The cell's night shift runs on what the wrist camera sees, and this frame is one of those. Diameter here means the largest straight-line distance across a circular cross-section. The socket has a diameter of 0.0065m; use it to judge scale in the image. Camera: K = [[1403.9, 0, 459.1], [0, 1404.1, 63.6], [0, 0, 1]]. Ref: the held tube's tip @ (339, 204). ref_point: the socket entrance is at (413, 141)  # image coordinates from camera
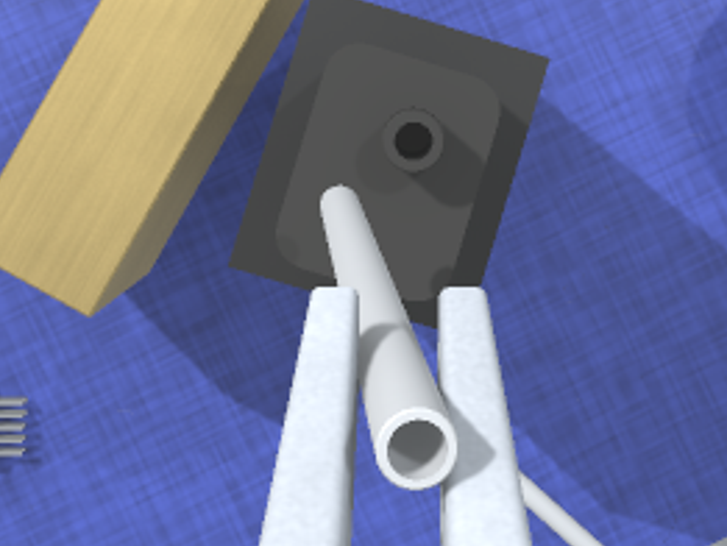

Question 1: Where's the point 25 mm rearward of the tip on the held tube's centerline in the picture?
(347, 230)
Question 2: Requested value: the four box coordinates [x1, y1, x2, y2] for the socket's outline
[394, 122, 432, 160]
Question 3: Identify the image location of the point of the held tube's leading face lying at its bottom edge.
(339, 223)
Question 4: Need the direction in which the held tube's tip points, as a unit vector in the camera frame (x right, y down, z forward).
[-0.13, -0.05, 0.99]
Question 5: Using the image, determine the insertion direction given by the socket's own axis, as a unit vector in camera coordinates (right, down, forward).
[-0.04, 0.01, 1.00]
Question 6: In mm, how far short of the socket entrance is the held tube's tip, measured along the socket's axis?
Unclear from nearly end-on: probably 0 to 17 mm. A side view would settle it.
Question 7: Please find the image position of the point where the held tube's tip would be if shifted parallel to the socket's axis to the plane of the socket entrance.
(342, 198)
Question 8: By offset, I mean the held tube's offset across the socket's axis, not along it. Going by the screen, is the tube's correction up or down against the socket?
The correction is up on the screen.
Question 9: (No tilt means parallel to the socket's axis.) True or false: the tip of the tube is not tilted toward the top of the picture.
False
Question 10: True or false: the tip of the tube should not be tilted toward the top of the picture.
True
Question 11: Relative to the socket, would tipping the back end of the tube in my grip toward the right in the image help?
No
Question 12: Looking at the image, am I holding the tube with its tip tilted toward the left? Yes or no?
Yes
